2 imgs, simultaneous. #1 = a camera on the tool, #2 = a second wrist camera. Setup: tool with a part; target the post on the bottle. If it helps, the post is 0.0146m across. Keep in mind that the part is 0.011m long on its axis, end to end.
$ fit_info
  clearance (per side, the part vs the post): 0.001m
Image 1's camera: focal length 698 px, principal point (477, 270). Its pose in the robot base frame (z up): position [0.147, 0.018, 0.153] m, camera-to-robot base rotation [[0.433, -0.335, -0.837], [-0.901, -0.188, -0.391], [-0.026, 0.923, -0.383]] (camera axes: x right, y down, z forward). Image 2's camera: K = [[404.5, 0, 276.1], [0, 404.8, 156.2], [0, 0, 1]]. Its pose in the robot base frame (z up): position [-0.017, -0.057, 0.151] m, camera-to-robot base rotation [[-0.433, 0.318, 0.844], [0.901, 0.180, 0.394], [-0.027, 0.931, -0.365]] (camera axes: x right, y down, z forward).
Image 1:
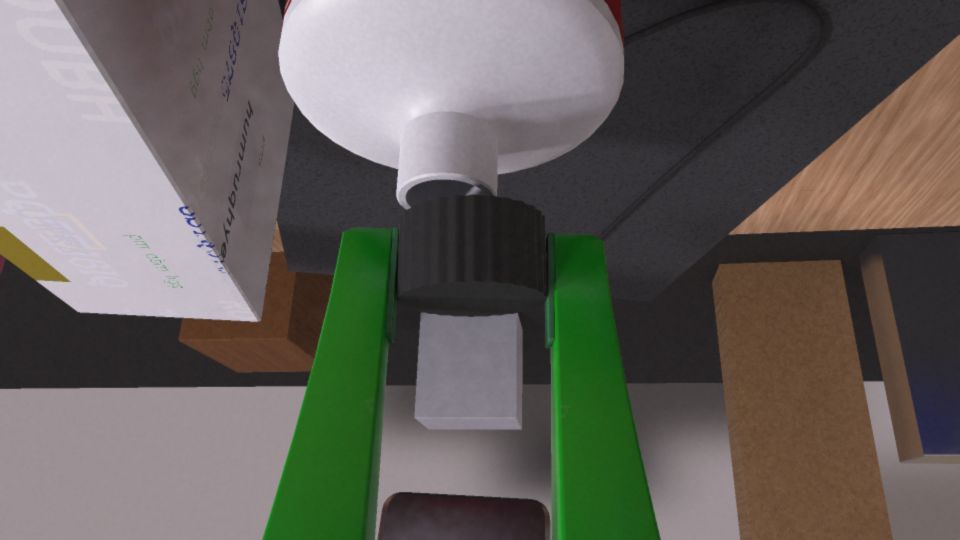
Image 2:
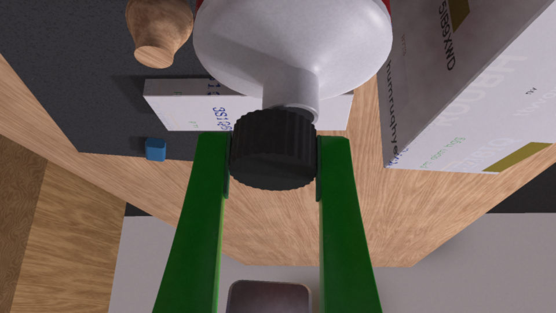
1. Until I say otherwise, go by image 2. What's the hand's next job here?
Swing the part's tail end 6° farther from the camera, pivoting on its leading end. Move the part 3.8 mm right. Then push it straight on.

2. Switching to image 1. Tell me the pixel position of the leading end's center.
(472, 222)

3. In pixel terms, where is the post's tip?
(446, 200)

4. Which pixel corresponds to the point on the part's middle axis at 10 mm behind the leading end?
(472, 290)

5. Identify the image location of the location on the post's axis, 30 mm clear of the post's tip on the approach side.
(436, 406)

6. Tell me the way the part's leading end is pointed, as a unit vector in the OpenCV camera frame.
[-0.01, -0.96, 0.28]

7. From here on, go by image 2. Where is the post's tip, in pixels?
(290, 118)

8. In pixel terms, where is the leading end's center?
(275, 132)

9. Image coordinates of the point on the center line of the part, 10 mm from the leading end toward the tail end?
(272, 168)

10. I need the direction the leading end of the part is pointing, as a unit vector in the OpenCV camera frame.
[0.06, -0.88, 0.47]

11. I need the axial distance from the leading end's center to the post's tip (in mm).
3.7 mm

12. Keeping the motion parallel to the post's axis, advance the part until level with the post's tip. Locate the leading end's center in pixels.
(275, 118)

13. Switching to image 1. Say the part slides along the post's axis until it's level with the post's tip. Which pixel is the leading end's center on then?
(472, 198)
